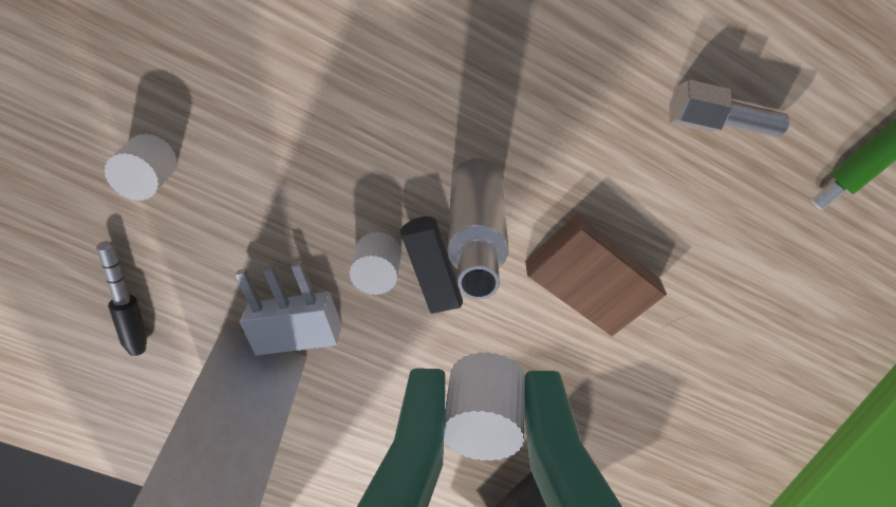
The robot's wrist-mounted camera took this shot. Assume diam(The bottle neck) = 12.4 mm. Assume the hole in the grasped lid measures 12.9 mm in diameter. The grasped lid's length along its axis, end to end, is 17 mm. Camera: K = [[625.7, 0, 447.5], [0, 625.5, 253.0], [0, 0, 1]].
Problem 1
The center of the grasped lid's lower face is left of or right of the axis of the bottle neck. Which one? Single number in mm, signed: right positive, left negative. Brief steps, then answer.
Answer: Leading end at [487, 378], bottle neck at [478, 283]
Gap along the axis ≈ 36.2 mm
Pushed straight on, it lands at [484, 289]
Its miss has a component of 6.2 px right
Scale that way ≈ 3.41 px/mm
Offset = 6.2 / 3.41 = 1.8 mm
Answer: +1.8
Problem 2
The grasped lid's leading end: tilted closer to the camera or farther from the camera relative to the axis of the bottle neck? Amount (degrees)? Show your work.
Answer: If it were straight, the grasped lid would be seen about 45° from end-on
It's seen about 50° from end-on
Its tail end leans 50 - 45 = 5° farther from the camera, so its leading end points closer to the camera
Answer: Closer, 5°
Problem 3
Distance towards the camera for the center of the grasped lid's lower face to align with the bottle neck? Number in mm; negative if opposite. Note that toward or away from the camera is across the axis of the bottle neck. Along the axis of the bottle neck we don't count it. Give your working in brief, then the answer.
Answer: Leading end at [487, 378], bottle neck at [478, 283]
Gap along the axis ≈ 36.2 mm
Pushed straight on, it lands at [484, 289]
Its miss has a component of 6.4 px farther from the camera
Scale that way ≈ 2.73 px/mm
Offset = 6.4 / 2.73 = 2.3 mm
Answer: +2.3
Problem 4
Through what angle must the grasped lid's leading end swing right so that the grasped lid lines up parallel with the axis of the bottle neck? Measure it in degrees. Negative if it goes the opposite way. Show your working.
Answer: Leading end at [487, 378]
10 mm back along its center line: [484, 411]
If it were straight, that would be at [488, 408]
The difference has a component of 3.9 px left
At about 4.28 px/mm, that's 3.9 / 4.28 = 0.9 mm
Its tail end leans asin(0.9 / 10) = 5° that way, so its leading end points right
Answer: -5
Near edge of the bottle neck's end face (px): [478, 265]
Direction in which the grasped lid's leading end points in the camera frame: [0.12, -0.62, 0.77]
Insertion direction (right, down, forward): [0.03, -0.55, 0.83]
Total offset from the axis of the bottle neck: 3.0 mm
